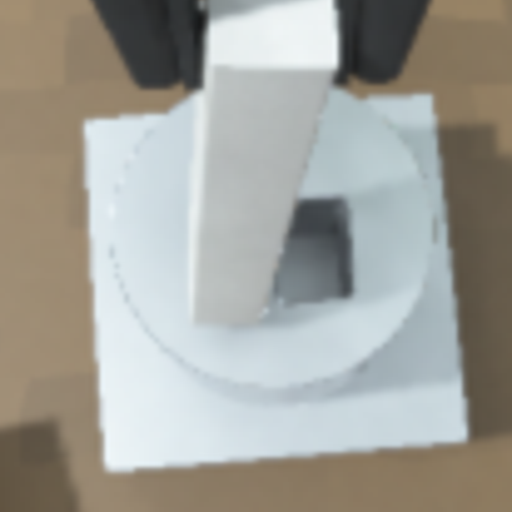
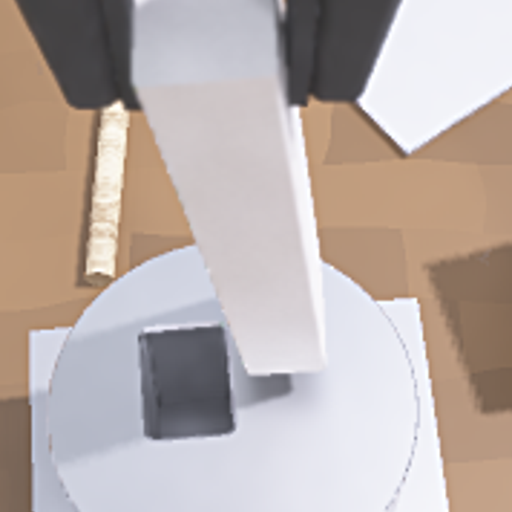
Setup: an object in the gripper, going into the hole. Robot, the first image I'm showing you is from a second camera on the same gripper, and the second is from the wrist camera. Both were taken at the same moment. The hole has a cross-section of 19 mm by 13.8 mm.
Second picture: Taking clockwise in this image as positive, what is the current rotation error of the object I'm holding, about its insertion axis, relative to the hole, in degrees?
+3°

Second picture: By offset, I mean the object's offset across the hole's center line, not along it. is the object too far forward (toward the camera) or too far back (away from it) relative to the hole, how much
too far back, 6.0 mm

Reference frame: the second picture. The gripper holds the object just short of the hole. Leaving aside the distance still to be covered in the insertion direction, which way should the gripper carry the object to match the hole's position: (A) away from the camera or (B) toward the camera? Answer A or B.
B

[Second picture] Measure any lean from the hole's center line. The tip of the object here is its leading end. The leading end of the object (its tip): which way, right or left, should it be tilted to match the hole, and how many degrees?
Left, 6°

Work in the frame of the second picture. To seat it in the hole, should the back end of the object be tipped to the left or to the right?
right

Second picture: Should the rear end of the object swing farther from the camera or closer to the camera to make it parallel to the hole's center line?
Farther

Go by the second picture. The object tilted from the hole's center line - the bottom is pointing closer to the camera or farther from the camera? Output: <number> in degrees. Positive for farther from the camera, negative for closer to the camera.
+8
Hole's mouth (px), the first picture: (312, 248)
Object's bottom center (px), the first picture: (224, 277)
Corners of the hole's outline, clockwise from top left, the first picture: (270, 201), (344, 196), (354, 296), (278, 302)
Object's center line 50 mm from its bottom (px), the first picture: (242, 162)
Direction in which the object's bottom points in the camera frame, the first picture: [-0.11, 0.20, 0.97]
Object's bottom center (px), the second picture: (284, 318)
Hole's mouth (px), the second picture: (187, 380)
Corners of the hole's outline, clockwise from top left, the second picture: (141, 330), (225, 323), (234, 431), (148, 438)
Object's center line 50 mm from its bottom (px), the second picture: (252, 189)
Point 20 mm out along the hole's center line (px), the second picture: (178, 326)
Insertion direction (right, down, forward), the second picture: [0.02, 0.33, 0.94]
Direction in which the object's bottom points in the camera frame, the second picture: [0.11, 0.20, 0.97]
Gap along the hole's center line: 8.0 mm
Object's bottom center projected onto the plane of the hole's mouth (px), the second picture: (283, 340)
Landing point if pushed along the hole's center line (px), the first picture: (226, 285)

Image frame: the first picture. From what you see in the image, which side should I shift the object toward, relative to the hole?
The right

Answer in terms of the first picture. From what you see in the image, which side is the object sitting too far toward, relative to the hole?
The left

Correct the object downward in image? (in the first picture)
No

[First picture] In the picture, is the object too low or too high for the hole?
It's too low in the picture.
